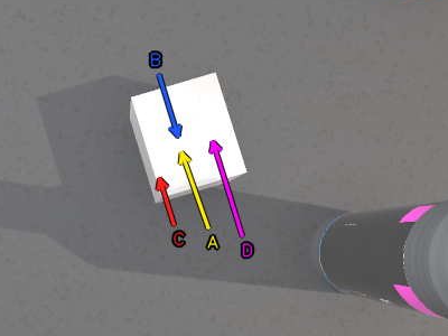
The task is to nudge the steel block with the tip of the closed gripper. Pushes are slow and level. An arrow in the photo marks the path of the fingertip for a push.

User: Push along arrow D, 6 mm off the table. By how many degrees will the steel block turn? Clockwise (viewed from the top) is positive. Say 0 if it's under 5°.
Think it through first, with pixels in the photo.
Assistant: The push goes from (242, 235) to (213, 142).
In the photo, it goes mostly up.
The center of mass is at (183, 142). Projected to the push's height, it's at (179, 148).
The push's line passes right of the center of mass.
Pushing up, right of the center of mass, turns it counterclockwise.
Answer: -35
